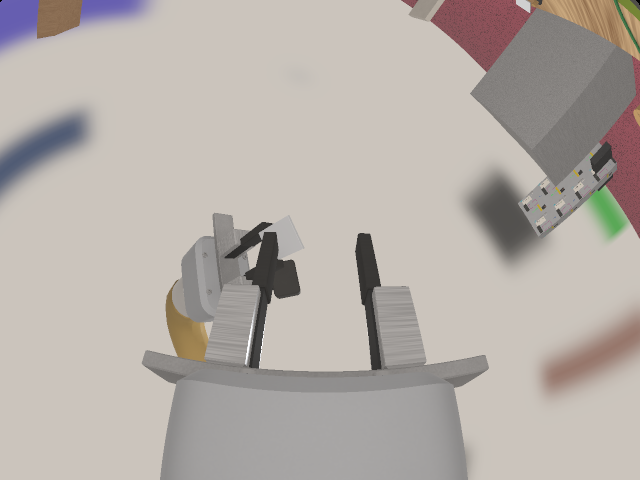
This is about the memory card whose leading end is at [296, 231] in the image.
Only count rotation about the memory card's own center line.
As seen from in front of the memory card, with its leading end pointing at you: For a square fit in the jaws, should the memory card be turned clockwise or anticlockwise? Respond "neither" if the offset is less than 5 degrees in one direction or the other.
Clockwise
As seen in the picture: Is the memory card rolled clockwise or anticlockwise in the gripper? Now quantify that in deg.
Anticlockwise, 22 degrees
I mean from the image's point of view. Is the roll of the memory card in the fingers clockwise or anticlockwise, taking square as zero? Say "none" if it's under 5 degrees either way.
Anticlockwise
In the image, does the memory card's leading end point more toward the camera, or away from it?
Toward
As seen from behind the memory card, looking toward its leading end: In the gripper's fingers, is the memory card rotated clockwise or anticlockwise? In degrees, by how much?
Clockwise, 22 degrees
